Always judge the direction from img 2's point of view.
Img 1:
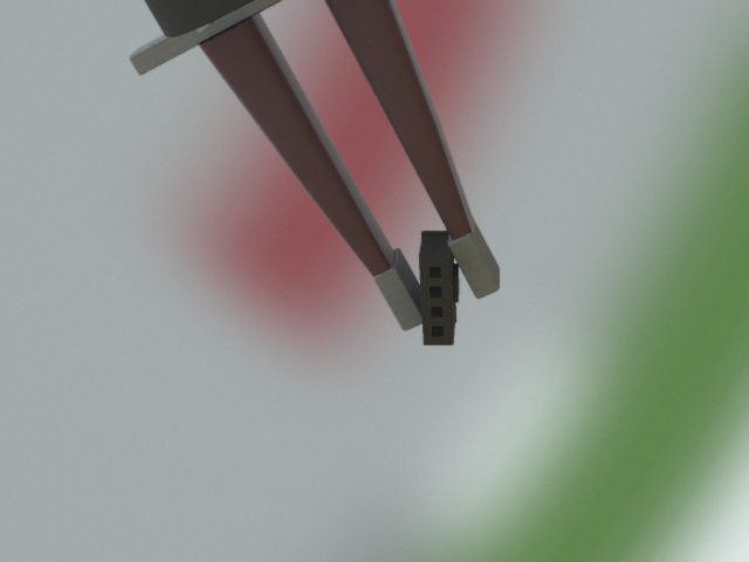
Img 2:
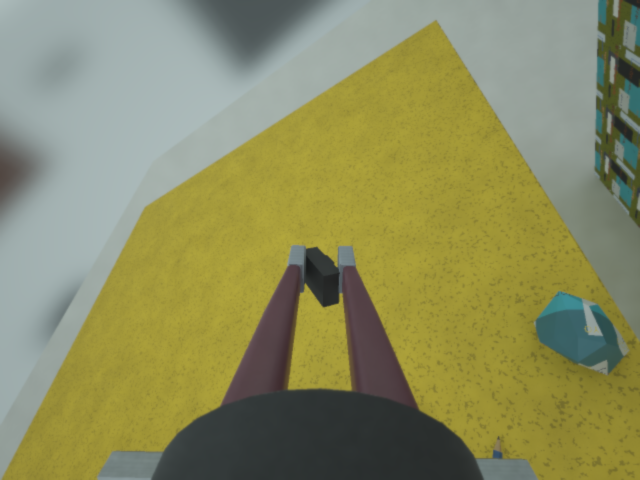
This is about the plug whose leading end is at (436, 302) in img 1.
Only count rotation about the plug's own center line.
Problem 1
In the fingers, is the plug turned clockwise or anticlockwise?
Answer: Anticlockwise

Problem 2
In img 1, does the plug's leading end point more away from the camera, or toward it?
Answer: Toward

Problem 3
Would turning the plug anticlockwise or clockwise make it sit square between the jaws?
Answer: Clockwise
